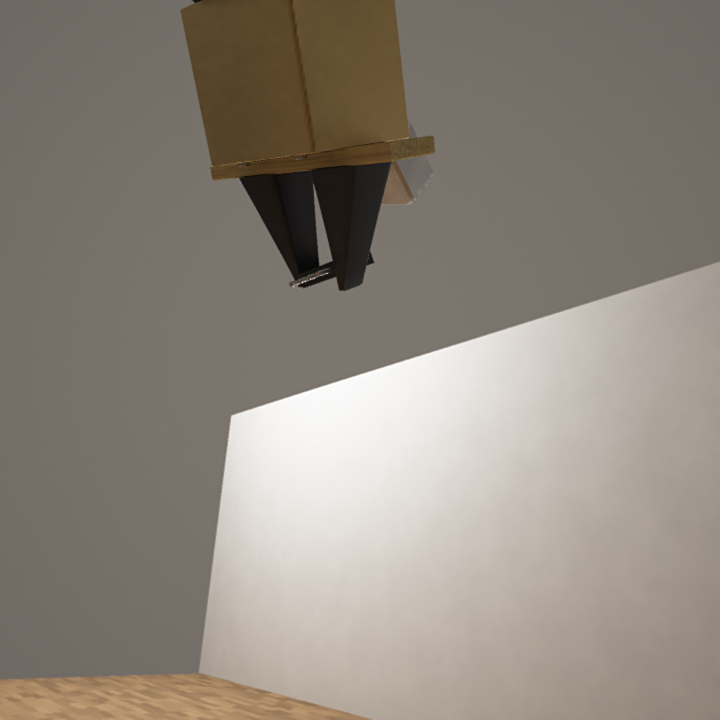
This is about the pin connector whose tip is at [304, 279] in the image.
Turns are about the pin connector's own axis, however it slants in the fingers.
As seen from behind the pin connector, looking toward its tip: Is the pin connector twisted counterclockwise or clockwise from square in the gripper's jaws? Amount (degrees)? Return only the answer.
16° clockwise

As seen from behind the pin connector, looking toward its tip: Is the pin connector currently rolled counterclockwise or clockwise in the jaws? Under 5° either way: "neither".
clockwise

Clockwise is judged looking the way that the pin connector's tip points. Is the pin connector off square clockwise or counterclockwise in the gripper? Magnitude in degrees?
16° clockwise
